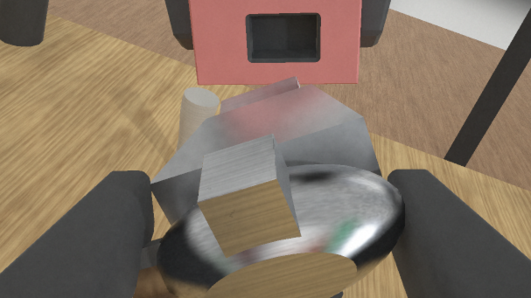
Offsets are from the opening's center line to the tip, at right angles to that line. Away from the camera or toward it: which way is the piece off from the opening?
away
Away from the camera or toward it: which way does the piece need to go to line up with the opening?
toward
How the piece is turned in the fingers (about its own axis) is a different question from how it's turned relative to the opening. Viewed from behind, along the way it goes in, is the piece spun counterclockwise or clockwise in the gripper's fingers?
counterclockwise
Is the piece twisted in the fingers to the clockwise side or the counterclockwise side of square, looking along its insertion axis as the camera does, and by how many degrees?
the counterclockwise side, 19 degrees
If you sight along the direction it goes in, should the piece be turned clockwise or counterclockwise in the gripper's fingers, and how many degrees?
Clockwise, 19 degrees
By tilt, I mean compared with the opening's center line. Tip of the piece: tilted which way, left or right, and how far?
5° to the left
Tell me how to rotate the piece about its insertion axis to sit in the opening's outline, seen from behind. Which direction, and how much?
Clockwise, 18 degrees
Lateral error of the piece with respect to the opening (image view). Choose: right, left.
Left
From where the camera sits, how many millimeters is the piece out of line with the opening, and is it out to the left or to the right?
2 mm, to the left
